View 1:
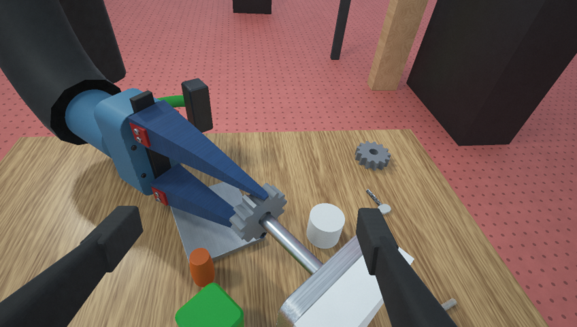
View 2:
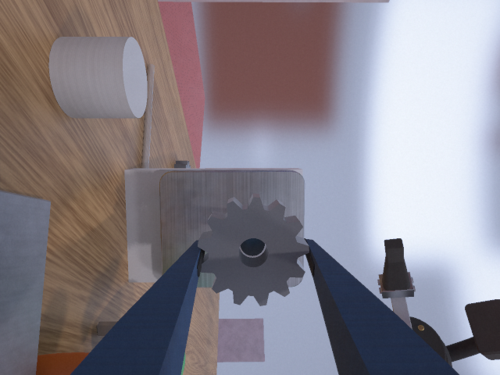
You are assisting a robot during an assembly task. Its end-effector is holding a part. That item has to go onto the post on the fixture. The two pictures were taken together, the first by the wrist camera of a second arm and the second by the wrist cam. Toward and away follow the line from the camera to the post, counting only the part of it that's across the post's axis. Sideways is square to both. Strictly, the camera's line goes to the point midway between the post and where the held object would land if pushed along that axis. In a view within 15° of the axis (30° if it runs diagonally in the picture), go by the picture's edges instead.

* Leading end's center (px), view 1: [264, 218]
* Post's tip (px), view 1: [266, 220]
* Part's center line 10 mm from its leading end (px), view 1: [256, 210]
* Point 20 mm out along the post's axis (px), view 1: [250, 204]
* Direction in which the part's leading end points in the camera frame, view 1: [0.69, 0.54, -0.49]
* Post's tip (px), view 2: [252, 244]
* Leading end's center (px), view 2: [252, 244]
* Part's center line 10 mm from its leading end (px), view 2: [253, 250]
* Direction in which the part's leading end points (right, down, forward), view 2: [-0.01, -0.10, 0.99]
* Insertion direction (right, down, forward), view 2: [-0.01, -0.10, 0.99]
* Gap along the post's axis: 2.1 mm
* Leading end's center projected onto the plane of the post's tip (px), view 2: [252, 243]
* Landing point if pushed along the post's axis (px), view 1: [266, 219]

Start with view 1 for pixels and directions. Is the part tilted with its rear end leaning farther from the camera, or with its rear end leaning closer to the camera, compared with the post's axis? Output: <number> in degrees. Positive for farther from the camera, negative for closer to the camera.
0
